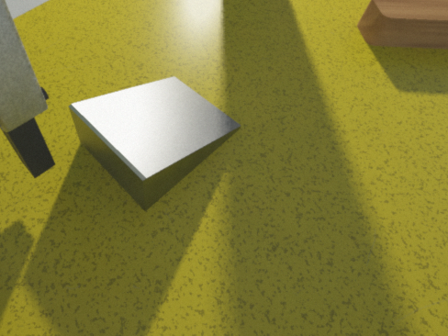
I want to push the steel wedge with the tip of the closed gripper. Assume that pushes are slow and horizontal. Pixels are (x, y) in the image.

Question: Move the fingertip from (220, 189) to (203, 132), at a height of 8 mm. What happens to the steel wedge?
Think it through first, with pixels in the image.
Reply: In the image, it goes mostly up.
The center of mass is at (148, 134).
The push's line passes right of the center of mass.
Pushing up, right of the center of mass, turns it counterclockwise.
Answer: It slides, and turns counterclockwise by about 25° (seen from above).
